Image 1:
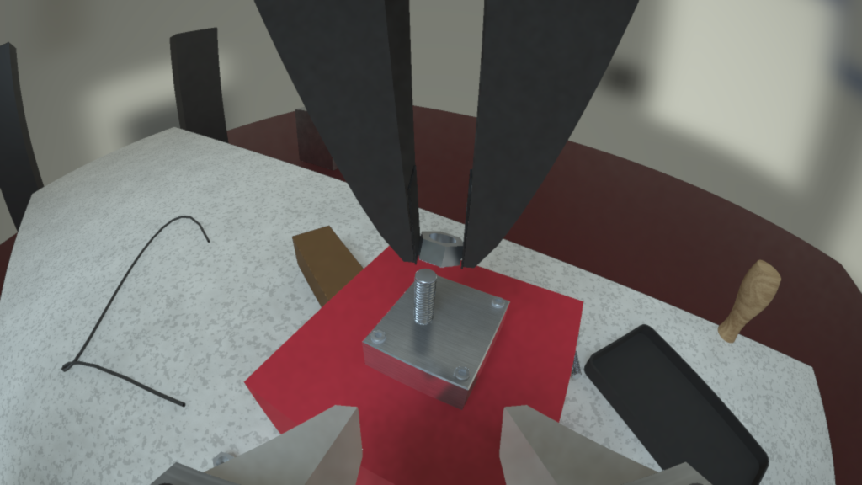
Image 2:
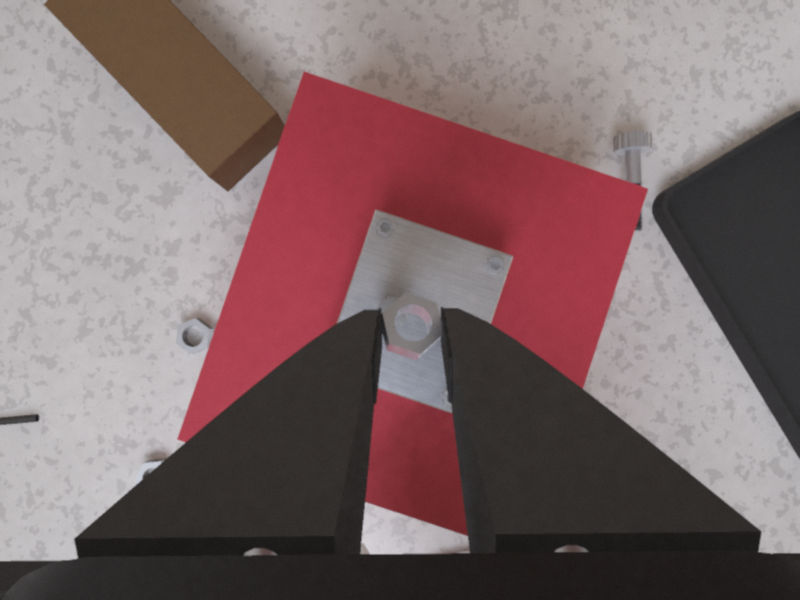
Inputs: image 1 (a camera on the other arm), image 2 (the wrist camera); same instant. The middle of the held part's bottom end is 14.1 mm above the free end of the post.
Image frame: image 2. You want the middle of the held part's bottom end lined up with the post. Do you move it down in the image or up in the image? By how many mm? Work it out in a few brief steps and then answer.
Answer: Leading end at (409, 330), post at (392, 312)
Gap along the axis ≈ 14.1 mm
Pushed straight on, it lands at (407, 329)
Its miss has a component of 16.9 px down in the image
Scale that way ≈ 3.15 px/mm
Offset = 16.9 / 3.15 = 5.4 mm
Answer: Up, 5.4 mm
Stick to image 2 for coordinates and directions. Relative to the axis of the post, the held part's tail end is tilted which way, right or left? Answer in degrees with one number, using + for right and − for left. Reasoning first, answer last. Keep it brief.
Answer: Leading end at (409, 330)
10 mm back along its center line: (414, 321)
If it were straight, that would be at (410, 331)
The difference has a component of 3.7 px right
At about 3.56 px/mm, that's 3.7 / 3.56 = 1.0 mm
Its tail end leans asin(1.0 / 10) = 6° that way, so its leading end points left
Answer: 6
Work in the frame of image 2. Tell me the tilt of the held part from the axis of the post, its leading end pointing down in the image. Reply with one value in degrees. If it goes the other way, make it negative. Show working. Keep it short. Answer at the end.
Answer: Leading end at (409, 330)
10 mm back along its center line: (414, 321)
If it were straight, that would be at (410, 331)
The difference has a component of 9.8 px up in the image
At about 3.56 px/mm, that's 9.8 / 3.56 = 2.8 mm
Its tail end leans asin(2.8 / 10) = 16° that way, so its leading end points down in the image
Answer: 16
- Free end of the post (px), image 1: (425, 275)
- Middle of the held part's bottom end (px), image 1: (438, 258)
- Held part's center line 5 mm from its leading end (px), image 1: (440, 246)
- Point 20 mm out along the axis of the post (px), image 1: (428, 236)
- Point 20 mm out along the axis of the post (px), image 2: (392, 312)
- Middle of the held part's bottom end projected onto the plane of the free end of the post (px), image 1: (435, 284)
